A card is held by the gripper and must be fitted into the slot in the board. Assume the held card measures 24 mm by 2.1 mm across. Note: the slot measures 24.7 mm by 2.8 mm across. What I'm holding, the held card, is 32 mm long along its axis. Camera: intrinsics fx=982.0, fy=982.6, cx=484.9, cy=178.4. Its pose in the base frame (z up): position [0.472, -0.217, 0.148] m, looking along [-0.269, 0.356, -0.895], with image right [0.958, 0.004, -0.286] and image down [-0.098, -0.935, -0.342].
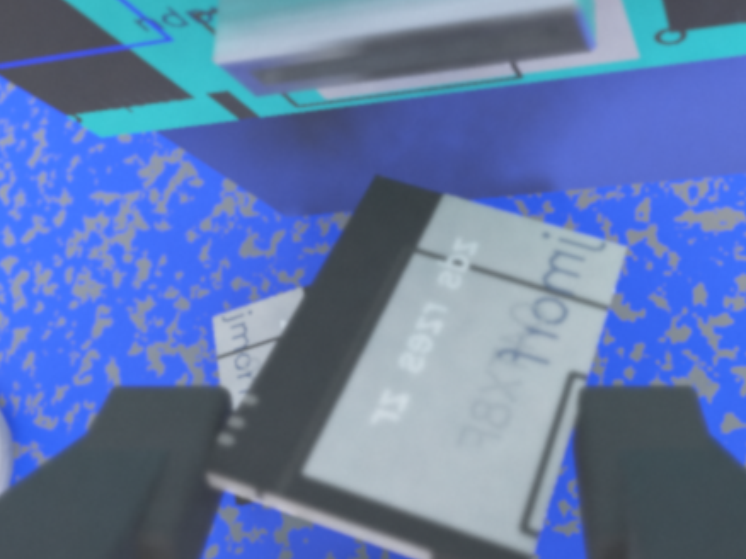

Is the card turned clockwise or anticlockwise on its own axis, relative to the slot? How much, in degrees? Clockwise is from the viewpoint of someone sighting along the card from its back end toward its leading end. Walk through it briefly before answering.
Across its leading end, its midline runs from (376, 180) to (625, 253)
Matched to the slot, that would run from (381, 206) to (626, 225)
So it's rolled about 17° clockwise
Answer: clockwise, 17 degrees
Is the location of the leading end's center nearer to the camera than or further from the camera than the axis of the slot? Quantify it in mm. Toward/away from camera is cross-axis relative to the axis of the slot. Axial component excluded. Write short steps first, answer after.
Leading end at (498, 215), slot at (401, 58)
Gap along the axis ≈ 6.1 mm
Pushed straight in, it lands at (497, 153)
Its miss has a component of 92.9 px further from the camera
Scale that way ≈ 4.95 px/mm
Offset = 92.9 / 4.95 = 18.8 mm
Answer: further, 18.8 mm
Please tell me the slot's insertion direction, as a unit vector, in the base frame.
[0.00, 1.00, 0.00]
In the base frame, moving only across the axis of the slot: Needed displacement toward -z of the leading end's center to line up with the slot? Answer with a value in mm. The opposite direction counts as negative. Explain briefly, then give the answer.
Move to the right ≈ -8.2 mm, along [0.95, 0.00, -0.32]
Move further from the camera ≈ -18.8 mm, along [-0.32, 0.00, -0.95]
z: -8.2 × -0.32 + -18.8 × -0.95 = 20.5 mm
Answer: -20.5
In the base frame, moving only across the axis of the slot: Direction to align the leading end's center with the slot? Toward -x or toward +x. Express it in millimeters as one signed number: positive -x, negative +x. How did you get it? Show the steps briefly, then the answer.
Move to the right ≈ -8.2 mm, along [0.95, 0.00, -0.32]
Move further from the camera ≈ -18.8 mm, along [-0.32, 0.00, -0.95]
x: -8.2 × 0.95 + -18.8 × -0.32 = -1.8 mm
Answer: 1.8
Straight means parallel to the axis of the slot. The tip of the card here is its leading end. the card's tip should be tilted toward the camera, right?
yes
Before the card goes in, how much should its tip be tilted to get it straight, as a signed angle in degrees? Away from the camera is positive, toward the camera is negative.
-24°
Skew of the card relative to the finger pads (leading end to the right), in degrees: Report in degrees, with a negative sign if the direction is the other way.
18
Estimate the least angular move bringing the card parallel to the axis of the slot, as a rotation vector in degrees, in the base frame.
[28, 0, 11]
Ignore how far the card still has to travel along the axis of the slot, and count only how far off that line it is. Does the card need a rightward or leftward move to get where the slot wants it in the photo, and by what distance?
Leftward, 8.2 mm
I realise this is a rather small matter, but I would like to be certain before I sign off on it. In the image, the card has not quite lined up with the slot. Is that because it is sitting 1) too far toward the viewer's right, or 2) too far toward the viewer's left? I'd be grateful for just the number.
1
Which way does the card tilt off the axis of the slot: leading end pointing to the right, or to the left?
right
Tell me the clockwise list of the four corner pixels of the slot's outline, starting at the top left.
(246, 70), (556, 26), (565, 44), (264, 86)
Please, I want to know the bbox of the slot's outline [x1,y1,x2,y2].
[246, 26, 565, 86]
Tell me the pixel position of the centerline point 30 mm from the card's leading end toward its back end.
(368, 506)
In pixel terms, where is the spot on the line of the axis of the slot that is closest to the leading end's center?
(398, 132)
